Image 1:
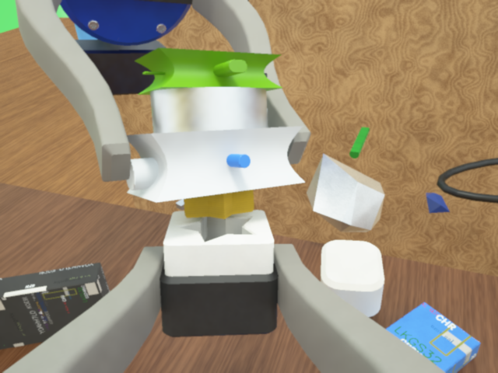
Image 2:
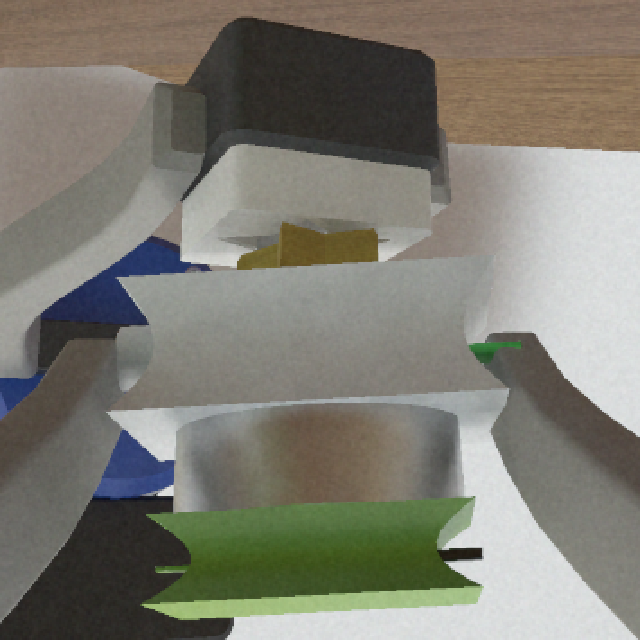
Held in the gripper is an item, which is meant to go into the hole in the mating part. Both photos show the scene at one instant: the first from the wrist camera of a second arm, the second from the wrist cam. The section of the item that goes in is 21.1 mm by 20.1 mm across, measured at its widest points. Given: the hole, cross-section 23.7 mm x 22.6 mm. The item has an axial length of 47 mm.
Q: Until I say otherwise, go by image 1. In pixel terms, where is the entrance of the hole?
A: (219, 225)
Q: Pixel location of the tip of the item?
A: (218, 212)
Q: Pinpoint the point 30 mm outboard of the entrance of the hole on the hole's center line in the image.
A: (217, 124)
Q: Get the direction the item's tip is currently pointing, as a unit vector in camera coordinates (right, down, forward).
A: [0.05, 0.99, 0.13]
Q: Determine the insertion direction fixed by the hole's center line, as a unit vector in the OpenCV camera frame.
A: [-0.01, 0.96, 0.27]
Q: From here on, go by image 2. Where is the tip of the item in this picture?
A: (315, 251)
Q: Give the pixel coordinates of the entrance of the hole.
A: (302, 246)
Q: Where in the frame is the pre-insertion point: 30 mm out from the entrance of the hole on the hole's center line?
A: (302, 457)
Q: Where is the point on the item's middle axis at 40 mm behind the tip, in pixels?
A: (319, 547)
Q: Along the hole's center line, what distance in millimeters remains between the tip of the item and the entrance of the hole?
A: 2 mm
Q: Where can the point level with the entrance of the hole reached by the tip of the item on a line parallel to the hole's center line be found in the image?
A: (315, 236)
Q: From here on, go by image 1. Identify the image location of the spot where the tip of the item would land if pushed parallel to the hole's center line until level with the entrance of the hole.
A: (218, 219)
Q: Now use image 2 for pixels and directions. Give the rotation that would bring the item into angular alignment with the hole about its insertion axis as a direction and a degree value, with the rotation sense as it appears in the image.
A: clockwise 28 deg
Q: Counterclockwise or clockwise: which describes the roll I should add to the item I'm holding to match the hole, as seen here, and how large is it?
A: Clockwise, 28°.
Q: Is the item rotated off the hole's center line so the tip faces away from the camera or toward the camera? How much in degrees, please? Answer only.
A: away, 9°
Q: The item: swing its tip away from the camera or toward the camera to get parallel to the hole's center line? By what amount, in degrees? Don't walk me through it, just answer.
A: toward, 9°
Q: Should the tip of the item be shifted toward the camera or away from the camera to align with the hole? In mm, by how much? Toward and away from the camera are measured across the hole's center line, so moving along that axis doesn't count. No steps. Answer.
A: away, 5 mm
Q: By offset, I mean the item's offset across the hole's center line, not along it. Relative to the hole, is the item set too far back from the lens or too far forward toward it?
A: Too far forward toward the lens, 5 mm.
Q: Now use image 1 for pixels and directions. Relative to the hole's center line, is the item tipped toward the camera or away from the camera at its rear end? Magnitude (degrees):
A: away, 8°
